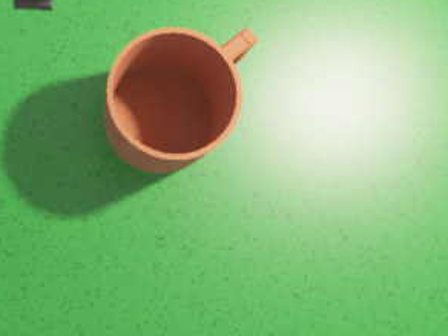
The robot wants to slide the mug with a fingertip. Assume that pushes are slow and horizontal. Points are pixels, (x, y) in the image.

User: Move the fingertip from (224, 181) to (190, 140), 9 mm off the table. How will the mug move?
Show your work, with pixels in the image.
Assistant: In the image, it goes mostly up.
The center of mass is at (171, 102). Projected to the push's height, it's at (166, 109).
The push's line passes through the center of mass.
Pushing up, through the center of mass, slides it with almost no turn.
Answer: It slides along with almost no turn.
